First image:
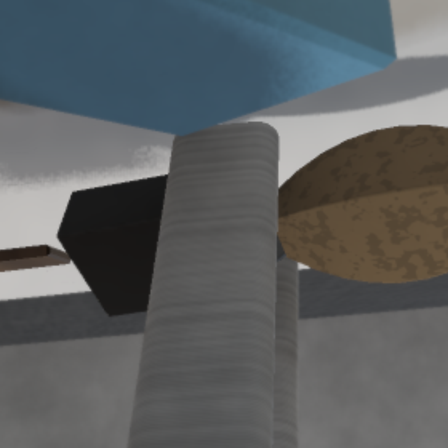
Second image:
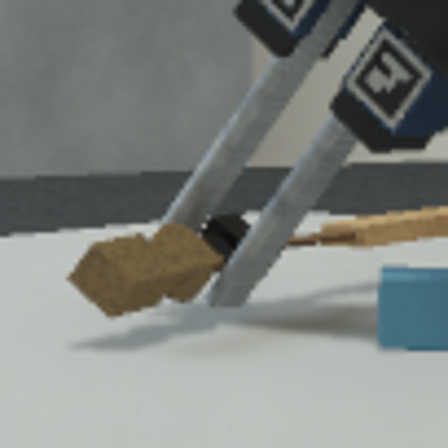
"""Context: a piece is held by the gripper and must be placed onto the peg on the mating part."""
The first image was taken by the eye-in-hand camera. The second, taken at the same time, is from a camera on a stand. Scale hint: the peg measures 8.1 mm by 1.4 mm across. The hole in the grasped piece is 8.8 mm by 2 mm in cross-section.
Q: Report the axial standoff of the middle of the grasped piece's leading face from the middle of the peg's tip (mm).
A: 4.0 mm

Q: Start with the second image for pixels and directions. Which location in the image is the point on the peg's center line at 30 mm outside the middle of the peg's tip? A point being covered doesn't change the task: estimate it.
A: (178, 257)

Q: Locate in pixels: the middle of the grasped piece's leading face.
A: (249, 245)

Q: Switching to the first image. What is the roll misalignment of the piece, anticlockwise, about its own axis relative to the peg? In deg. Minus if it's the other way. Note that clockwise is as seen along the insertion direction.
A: -38

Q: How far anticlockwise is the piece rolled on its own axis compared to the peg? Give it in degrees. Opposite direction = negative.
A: -38

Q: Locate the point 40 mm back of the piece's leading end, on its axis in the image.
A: (419, 202)

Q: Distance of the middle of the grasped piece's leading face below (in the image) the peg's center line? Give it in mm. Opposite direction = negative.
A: +0.6

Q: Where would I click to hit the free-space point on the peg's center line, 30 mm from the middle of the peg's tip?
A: (305, 225)

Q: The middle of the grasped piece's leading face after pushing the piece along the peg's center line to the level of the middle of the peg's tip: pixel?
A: (57, 259)

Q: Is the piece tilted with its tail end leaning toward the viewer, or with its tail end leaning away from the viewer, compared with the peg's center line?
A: Toward

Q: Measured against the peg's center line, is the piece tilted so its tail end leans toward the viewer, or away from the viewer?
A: Toward

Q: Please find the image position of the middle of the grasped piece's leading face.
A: (89, 255)

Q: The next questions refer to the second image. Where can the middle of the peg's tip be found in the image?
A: (254, 247)

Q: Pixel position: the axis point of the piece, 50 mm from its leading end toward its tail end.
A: (153, 268)

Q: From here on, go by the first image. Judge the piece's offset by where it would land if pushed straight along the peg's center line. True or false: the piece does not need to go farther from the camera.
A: False

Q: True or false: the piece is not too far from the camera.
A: True

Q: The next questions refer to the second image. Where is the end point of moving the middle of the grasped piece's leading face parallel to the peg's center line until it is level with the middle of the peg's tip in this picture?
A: (259, 243)

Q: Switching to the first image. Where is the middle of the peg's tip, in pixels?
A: (60, 254)

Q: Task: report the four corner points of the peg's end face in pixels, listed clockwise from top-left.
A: (48, 244), (71, 252), (72, 263), (49, 255)

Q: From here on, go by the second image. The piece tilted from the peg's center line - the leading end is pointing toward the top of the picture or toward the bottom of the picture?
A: Up

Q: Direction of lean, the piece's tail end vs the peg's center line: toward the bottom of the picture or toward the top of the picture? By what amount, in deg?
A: Down, 2°
